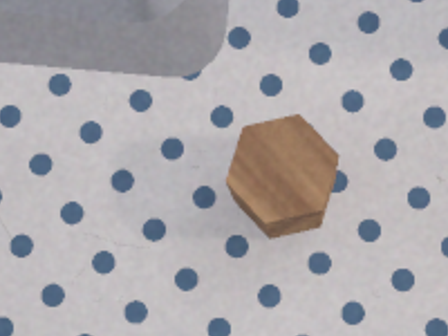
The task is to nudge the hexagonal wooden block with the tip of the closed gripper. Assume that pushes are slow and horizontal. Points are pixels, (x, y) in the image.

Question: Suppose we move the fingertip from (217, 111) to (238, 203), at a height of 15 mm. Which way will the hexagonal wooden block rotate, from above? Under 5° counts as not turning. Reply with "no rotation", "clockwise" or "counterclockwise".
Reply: counterclockwise
